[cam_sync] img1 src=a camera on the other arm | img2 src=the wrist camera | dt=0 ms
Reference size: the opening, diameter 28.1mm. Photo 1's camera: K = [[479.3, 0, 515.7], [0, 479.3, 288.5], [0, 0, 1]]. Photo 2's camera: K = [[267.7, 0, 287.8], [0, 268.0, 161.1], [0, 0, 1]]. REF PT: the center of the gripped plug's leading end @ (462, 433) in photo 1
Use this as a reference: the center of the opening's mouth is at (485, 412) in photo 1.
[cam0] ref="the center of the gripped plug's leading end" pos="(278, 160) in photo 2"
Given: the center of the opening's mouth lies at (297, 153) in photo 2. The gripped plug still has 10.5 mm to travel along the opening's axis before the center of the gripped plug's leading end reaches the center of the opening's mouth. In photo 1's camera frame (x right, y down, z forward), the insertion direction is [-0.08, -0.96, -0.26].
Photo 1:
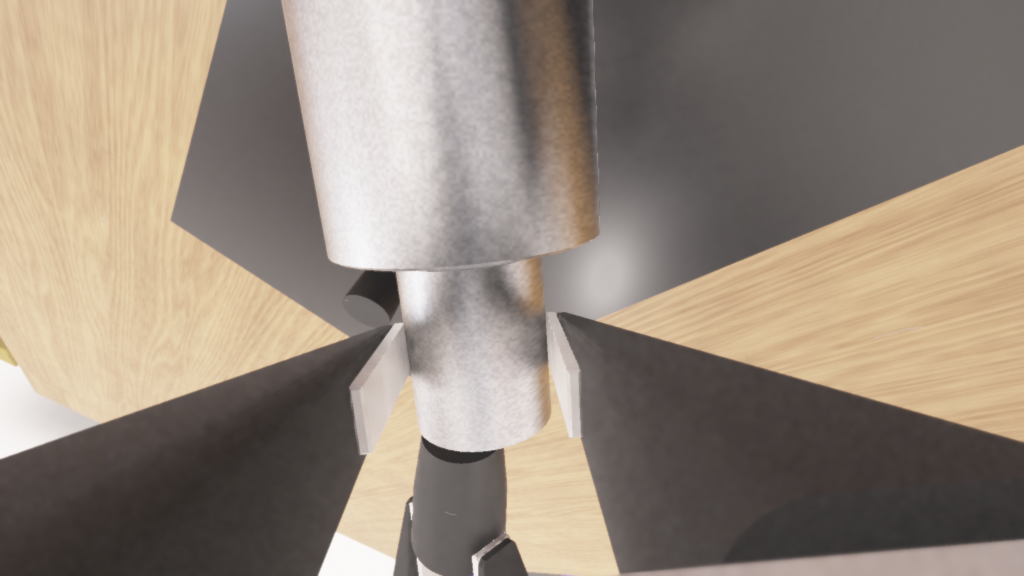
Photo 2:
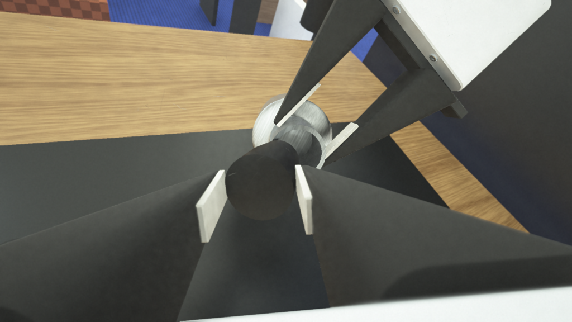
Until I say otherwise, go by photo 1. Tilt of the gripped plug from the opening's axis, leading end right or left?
Right
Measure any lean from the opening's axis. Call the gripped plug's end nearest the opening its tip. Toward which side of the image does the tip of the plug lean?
Right
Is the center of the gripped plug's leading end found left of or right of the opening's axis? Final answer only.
Left
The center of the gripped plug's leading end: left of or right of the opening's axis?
Left
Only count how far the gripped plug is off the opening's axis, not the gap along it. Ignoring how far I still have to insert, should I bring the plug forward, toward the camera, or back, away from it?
I should bring it forward.
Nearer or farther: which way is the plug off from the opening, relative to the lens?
Farther
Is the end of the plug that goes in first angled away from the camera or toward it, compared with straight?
toward
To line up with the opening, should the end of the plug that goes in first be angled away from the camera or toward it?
away
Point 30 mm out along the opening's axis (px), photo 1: (495, 513)
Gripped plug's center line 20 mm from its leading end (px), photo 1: (460, 486)
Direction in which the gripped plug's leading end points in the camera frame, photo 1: [0.07, -0.90, -0.42]
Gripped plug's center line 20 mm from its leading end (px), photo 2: (269, 172)
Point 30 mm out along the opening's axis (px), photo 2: (303, 169)
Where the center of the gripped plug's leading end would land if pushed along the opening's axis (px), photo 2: (278, 155)
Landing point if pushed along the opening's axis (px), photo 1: (458, 398)
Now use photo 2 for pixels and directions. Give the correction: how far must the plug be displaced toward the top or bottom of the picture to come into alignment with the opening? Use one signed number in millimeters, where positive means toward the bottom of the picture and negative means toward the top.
-0.8 mm
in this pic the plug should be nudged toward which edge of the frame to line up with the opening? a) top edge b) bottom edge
a
